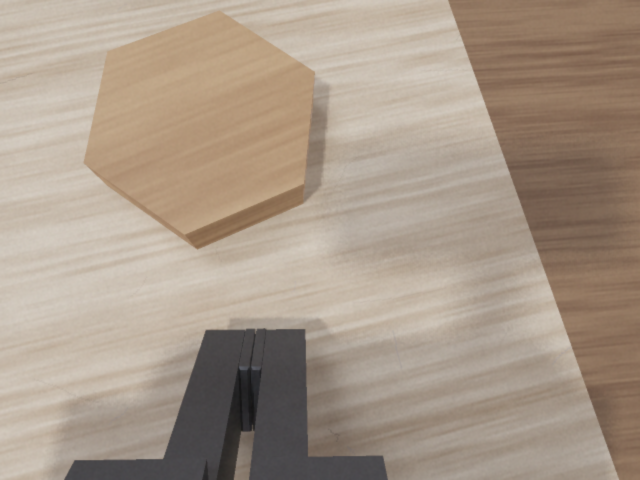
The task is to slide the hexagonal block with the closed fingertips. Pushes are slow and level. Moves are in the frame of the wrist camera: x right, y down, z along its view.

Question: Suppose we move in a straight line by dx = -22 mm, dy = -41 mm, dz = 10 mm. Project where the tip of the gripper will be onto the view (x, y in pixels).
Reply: [178, 189]

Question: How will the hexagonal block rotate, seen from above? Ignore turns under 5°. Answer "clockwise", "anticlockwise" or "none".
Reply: clockwise
